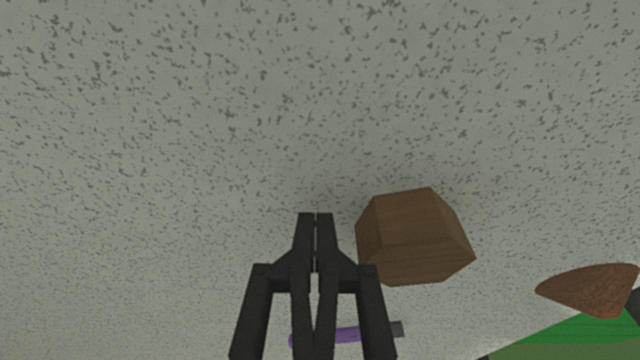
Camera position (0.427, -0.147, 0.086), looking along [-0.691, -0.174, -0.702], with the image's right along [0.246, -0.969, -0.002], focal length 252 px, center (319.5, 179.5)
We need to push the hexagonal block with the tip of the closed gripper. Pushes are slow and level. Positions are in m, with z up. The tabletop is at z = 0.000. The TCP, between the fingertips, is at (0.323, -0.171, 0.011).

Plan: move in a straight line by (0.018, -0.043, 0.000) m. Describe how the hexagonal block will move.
It slides, and turns clockwise by about 40° (seen from above).

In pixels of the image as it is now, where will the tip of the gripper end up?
(408, 212)

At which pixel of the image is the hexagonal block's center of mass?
(408, 240)

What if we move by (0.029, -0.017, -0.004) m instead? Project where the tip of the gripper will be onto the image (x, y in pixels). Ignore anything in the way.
(365, 183)

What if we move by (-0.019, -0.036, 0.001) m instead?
(367, 249)

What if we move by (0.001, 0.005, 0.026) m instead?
(303, 268)
